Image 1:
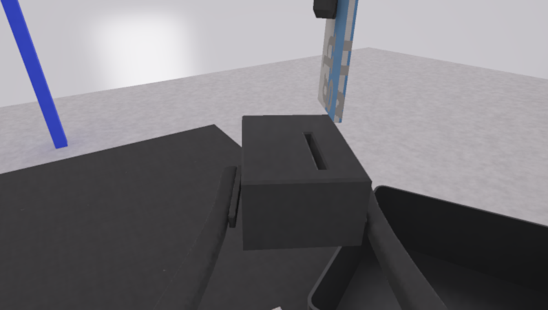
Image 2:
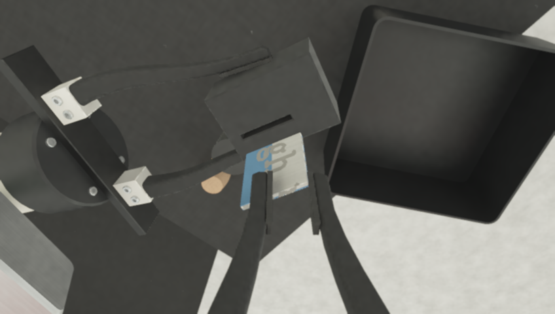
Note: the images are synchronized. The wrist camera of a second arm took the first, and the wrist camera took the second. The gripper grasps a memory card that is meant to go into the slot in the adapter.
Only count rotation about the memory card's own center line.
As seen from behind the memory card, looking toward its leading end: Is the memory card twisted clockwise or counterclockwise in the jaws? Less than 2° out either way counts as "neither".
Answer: counterclockwise
